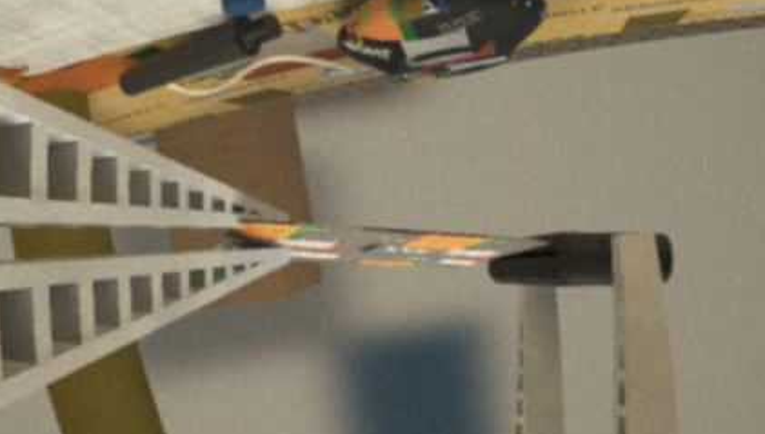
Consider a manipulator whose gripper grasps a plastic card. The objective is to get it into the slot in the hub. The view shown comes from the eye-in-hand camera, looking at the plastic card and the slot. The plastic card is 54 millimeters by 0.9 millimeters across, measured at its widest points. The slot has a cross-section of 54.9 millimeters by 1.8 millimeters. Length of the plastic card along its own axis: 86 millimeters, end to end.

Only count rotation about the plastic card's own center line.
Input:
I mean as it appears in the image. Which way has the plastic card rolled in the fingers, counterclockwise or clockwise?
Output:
counterclockwise
